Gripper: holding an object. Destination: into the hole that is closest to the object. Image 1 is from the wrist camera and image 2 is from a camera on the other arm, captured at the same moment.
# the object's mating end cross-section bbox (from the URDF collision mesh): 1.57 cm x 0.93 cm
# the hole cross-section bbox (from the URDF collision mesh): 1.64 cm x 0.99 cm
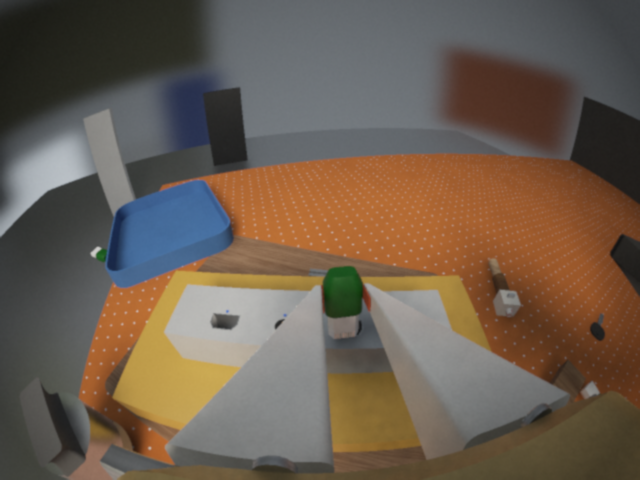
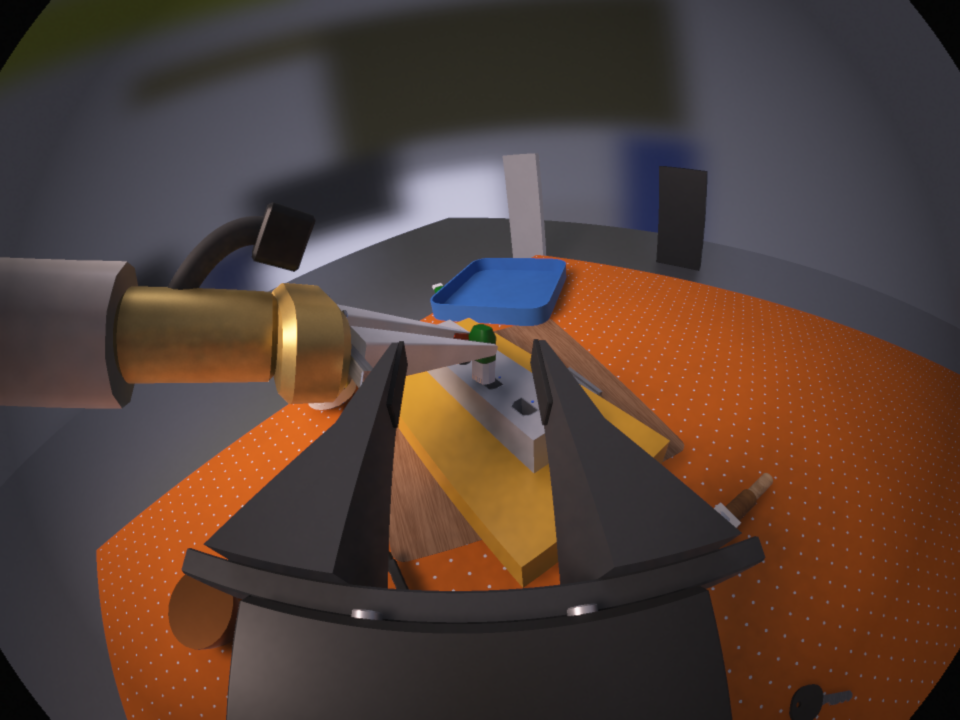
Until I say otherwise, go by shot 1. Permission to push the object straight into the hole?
No. Tilt the object's top 4° right and 10° towards the camera, pivoting on its lower end. Twist it 7° clockwise, as seen from its top. Move the object 2.0 mm right and 5.3 mm away from the camera. Then push it straight in.
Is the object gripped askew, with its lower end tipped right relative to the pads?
yes
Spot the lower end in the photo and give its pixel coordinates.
[343, 331]
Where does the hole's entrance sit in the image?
[347, 327]
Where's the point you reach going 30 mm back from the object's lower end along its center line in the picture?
[342, 286]
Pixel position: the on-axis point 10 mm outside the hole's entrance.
[348, 317]
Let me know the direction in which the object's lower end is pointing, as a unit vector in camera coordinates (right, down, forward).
[0.06, 0.90, 0.43]
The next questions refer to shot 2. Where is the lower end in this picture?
[482, 379]
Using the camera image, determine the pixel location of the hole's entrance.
[490, 382]
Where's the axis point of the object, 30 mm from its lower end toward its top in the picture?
[482, 339]
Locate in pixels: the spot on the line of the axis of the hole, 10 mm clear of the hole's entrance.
[489, 370]
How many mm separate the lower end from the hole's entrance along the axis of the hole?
3.3 mm
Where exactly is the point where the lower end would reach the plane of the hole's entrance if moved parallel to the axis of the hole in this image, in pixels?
[482, 383]
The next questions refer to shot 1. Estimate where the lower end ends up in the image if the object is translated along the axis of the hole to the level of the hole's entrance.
[342, 335]
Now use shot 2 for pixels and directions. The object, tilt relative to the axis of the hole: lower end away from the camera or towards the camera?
towards
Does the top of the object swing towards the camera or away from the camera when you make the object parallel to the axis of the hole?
towards
